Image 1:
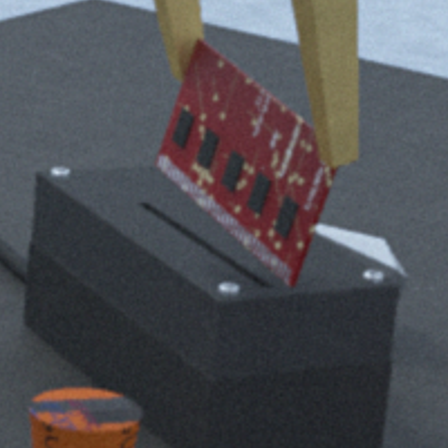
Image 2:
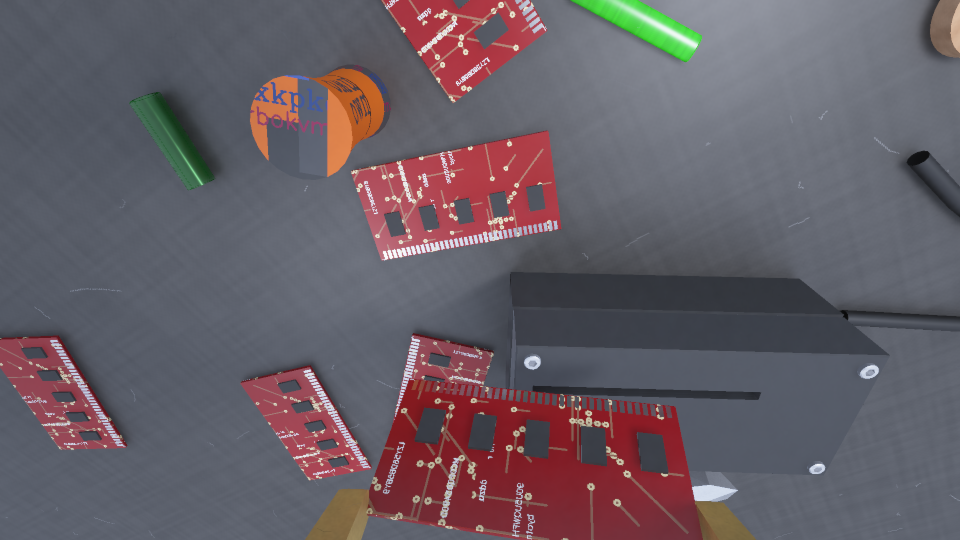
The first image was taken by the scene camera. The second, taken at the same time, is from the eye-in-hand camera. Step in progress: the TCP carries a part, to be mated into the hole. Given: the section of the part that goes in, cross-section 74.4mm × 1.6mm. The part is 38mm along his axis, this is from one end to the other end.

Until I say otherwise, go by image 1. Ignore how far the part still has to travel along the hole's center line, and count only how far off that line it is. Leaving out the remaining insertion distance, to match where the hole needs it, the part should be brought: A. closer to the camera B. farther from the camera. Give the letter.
B

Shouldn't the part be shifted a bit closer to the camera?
No

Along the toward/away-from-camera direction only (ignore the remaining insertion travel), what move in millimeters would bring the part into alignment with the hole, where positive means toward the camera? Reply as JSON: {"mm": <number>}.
{"mm": -43}

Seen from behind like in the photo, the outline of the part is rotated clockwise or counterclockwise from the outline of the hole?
counterclockwise

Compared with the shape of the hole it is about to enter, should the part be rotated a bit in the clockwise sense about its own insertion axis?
Yes

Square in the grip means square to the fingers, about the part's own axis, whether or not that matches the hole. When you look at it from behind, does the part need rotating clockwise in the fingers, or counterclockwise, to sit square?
clockwise

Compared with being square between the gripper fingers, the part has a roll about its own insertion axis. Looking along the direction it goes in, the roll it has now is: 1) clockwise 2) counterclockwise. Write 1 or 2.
2

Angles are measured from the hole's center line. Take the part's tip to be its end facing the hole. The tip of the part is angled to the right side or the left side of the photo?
It is angled to the left side.

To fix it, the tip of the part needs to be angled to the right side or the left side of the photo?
It needs to be angled to the right side.

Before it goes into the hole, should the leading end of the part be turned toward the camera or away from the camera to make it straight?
toward

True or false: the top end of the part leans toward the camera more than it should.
True

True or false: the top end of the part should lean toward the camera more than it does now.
False

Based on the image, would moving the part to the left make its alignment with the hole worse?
No
